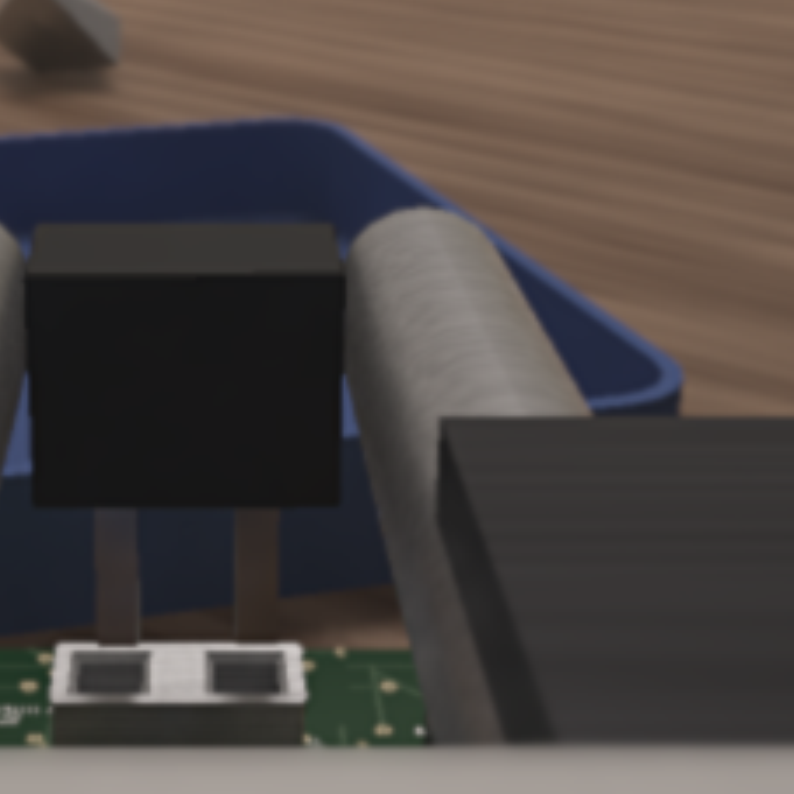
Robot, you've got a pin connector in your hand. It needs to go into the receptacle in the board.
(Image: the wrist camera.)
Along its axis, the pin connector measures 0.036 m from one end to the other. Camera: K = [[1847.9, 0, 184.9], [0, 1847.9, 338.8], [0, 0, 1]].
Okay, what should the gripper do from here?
Shift the pin connector 0.8 mm left. Then push it straight in.
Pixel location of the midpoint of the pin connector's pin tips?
(187, 635)
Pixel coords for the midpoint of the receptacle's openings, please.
(177, 672)
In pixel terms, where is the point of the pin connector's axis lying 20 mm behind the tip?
(185, 426)
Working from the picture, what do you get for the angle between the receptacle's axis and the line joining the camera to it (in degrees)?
58.7
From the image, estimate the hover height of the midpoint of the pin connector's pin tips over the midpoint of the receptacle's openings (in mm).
3.5
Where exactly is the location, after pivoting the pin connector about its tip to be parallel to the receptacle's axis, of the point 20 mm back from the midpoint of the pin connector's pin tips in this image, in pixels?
(187, 426)
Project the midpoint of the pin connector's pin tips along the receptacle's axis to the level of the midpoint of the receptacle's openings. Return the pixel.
(187, 670)
